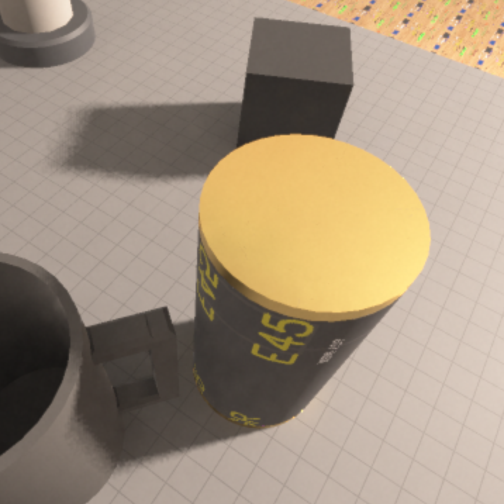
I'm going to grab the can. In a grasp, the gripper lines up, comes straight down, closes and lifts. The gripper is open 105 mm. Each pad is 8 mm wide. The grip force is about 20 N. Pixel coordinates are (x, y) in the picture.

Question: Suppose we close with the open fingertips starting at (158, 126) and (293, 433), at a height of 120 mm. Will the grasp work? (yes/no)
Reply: no
